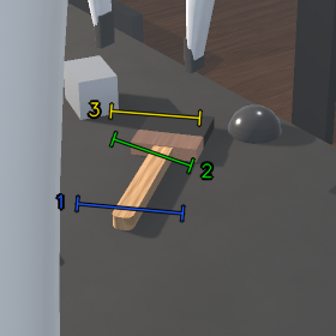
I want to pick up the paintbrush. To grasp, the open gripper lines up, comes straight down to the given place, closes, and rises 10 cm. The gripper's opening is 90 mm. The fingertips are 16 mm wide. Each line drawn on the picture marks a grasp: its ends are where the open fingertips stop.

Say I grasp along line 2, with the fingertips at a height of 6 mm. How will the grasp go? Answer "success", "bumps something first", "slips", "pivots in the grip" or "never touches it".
success
